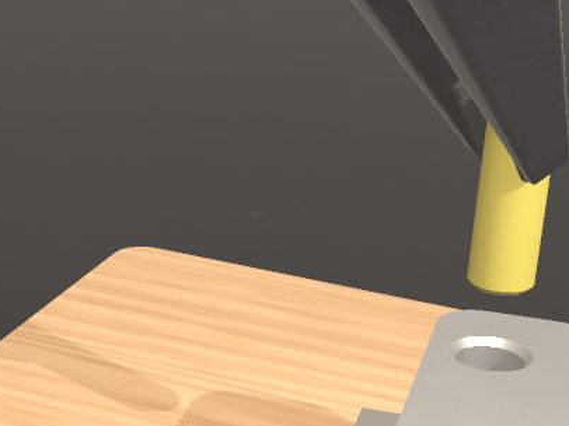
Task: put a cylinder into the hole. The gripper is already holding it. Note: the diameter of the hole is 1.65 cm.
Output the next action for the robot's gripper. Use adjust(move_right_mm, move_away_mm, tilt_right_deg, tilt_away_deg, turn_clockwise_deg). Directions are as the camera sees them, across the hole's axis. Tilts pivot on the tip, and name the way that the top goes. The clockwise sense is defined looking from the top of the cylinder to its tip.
adjust(0.0, 0.1, 0, 0, 0)
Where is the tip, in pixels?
[499, 285]
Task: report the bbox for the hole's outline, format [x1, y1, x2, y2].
[456, 339, 525, 368]
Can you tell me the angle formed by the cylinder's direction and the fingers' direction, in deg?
30.6°
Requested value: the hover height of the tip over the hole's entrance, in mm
18.0 mm
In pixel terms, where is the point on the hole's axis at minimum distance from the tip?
[500, 285]
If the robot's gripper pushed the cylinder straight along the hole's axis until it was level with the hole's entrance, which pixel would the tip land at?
[490, 353]
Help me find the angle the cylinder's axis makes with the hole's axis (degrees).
0.0°
